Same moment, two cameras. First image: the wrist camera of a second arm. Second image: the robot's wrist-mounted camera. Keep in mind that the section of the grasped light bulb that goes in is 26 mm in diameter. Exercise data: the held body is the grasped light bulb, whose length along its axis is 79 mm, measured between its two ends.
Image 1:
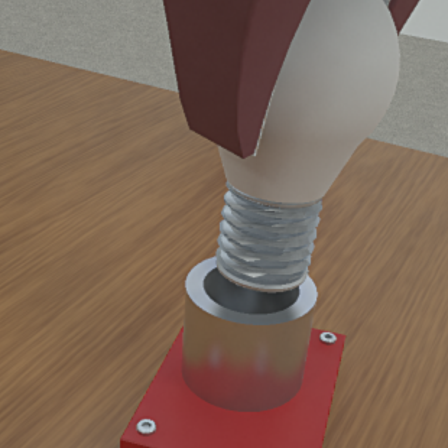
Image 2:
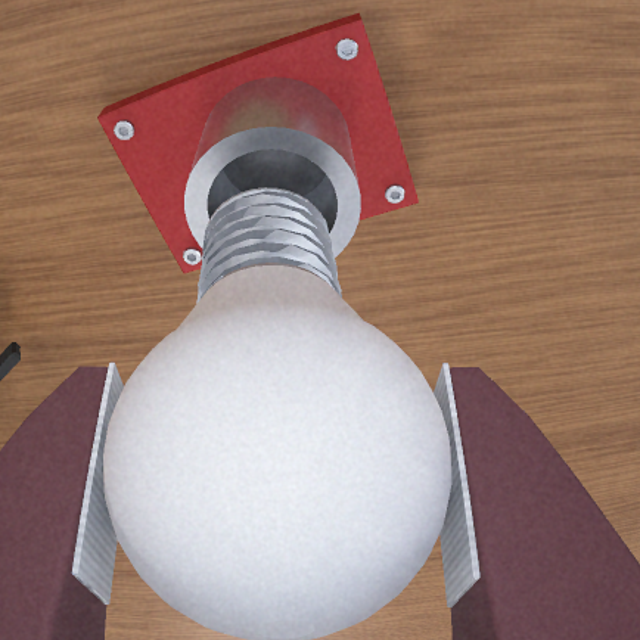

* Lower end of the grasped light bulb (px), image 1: (261, 269)
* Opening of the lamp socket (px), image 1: (251, 286)
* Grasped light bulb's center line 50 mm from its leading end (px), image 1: (292, 88)
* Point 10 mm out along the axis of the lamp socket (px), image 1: (254, 255)
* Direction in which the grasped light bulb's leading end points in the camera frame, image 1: [-0.12, 0.85, 0.51]
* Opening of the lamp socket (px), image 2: (272, 208)
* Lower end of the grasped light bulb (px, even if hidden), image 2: (266, 239)
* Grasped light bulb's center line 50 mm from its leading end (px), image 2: (275, 439)
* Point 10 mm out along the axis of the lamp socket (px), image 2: (270, 234)
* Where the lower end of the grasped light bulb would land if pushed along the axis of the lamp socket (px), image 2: (267, 220)
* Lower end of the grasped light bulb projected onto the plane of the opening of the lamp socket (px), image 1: (258, 291)
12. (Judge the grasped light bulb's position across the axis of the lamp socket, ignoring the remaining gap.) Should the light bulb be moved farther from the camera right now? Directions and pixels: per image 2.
No
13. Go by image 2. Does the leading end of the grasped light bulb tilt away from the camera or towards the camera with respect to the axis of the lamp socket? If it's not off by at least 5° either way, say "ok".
ok
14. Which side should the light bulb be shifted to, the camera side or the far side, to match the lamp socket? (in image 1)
The far side, 2 mm.
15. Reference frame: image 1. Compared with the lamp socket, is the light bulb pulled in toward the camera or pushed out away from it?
Pulled in
